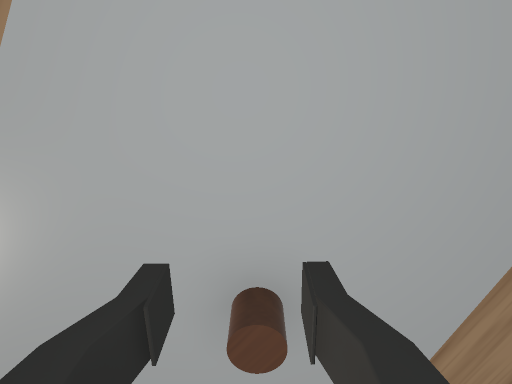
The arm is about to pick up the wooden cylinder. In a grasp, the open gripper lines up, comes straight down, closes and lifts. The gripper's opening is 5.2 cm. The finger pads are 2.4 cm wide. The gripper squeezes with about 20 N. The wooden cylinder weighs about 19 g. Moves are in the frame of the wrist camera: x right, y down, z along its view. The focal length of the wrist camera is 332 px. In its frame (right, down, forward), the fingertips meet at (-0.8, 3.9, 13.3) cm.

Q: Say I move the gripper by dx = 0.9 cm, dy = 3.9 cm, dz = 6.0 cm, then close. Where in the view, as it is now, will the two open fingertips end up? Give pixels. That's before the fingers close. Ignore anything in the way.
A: (213, 325) and (302, 324)

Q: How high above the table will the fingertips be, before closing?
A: 2.3 cm

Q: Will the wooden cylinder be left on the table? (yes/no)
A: no

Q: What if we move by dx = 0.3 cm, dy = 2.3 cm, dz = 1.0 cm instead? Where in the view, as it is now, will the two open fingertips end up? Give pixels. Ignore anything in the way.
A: (185, 336) and (306, 335)
